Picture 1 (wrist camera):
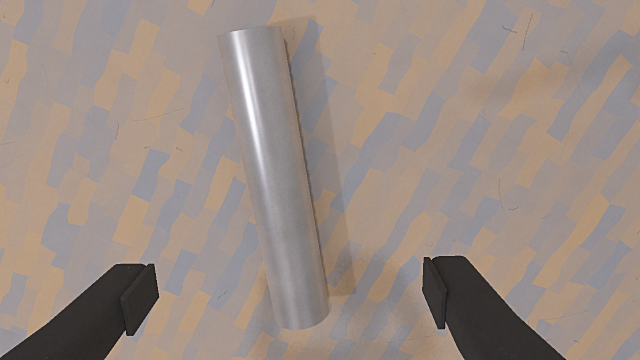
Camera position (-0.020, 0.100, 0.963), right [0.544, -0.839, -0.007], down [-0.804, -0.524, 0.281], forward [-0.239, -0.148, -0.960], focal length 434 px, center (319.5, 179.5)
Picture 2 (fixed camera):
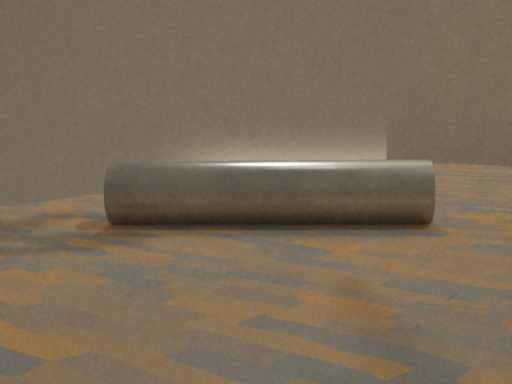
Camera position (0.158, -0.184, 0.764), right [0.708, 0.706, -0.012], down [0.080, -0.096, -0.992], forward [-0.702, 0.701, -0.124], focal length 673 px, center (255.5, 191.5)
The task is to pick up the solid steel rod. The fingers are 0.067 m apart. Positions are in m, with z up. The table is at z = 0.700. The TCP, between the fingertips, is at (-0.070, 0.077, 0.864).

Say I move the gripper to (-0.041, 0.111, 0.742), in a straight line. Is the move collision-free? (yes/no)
yes

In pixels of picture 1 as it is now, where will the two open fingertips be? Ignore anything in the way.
(213, 79) and (348, 75)
